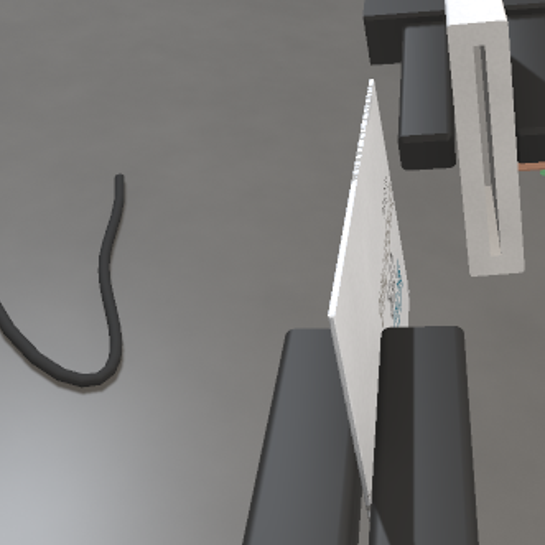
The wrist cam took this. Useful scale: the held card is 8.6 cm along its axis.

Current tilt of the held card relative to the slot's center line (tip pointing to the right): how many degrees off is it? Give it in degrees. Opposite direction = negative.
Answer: 1
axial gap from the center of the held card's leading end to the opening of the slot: 13 mm
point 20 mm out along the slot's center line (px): [494, 199]
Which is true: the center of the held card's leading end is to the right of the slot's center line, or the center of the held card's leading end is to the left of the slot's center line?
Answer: left
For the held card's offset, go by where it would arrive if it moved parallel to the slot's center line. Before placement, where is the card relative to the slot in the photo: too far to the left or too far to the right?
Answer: It's too far to the left.
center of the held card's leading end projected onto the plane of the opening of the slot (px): [391, 163]
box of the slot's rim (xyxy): [473, 45, 501, 256]
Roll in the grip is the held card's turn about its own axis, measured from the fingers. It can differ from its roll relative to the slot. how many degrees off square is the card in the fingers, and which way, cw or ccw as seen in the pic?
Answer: 6° ccw
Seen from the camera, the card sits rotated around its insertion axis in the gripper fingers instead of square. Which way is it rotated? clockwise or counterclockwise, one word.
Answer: counterclockwise
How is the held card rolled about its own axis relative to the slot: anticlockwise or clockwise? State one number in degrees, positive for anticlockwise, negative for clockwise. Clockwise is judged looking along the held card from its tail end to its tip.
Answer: 2
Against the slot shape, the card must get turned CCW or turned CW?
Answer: CW
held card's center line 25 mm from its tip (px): [385, 249]
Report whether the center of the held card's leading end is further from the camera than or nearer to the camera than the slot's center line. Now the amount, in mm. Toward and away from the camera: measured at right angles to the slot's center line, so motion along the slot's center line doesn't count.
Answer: 1 mm further
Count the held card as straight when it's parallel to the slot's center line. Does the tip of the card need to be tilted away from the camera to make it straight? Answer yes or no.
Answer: no
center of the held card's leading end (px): [390, 190]
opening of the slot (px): [487, 155]
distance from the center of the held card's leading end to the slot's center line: 23 mm
